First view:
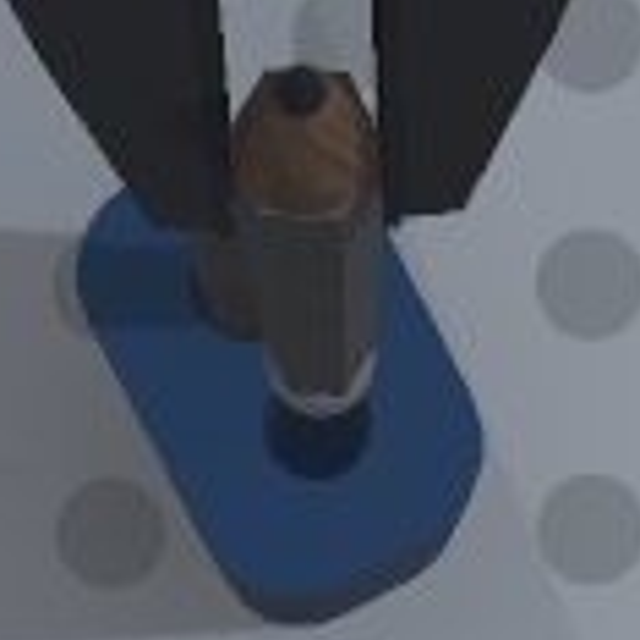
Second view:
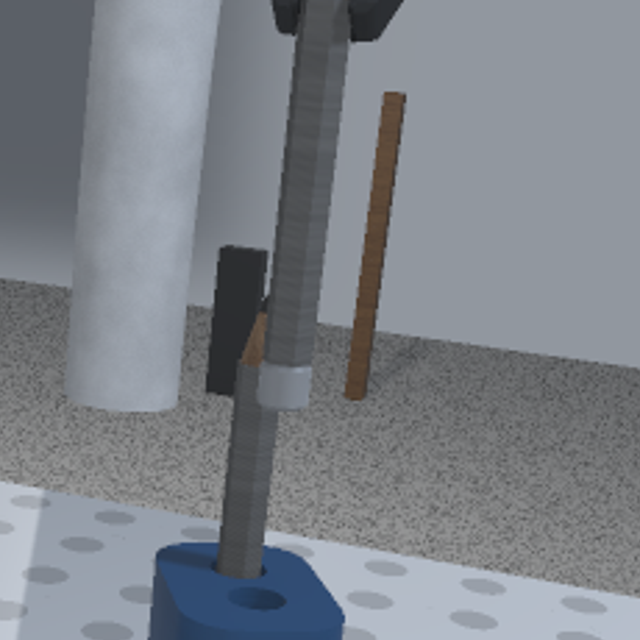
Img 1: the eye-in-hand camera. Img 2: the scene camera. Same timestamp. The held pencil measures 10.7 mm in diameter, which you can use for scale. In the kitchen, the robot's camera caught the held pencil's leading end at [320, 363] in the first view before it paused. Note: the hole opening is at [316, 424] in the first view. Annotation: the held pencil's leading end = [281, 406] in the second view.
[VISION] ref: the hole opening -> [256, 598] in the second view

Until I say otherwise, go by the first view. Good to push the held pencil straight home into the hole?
Yes. It's lined up and straight, so push it straight in.
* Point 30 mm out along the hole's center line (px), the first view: [313, 380]
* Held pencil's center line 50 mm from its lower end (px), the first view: [312, 251]
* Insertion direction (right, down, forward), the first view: [0.00, -0.04, 1.00]
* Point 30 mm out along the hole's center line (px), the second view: [271, 468]
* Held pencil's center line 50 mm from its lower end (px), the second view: [308, 162]
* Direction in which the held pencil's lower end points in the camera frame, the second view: [-0.08, 0.95, 0.31]
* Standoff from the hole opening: 43.8 mm
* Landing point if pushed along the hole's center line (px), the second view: [259, 600]
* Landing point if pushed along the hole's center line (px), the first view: [323, 430]
